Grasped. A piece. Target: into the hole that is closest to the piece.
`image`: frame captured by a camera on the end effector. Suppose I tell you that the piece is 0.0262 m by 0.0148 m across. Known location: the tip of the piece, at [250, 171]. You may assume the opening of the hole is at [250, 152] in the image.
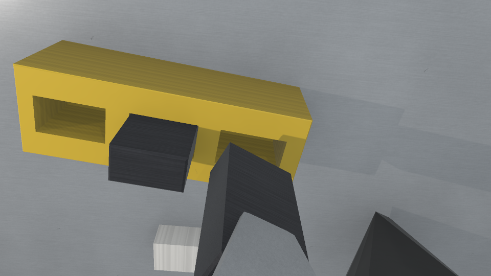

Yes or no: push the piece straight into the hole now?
No. Turn the piece 19.4 degrees counterclockwise, as seen from its rear end. Then guide it straight in.
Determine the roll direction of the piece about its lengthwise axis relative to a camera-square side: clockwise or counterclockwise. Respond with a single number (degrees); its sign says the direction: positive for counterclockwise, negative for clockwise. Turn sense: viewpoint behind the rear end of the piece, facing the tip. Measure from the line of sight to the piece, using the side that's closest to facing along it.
-32.7
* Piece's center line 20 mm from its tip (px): [251, 205]
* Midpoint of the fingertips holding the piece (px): [251, 243]
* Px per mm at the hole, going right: 2.4
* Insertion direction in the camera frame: [0.00, -0.47, 0.88]
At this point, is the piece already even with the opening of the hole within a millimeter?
No
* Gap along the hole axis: 14.1 mm
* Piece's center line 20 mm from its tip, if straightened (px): [251, 205]
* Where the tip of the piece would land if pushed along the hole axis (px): [250, 152]
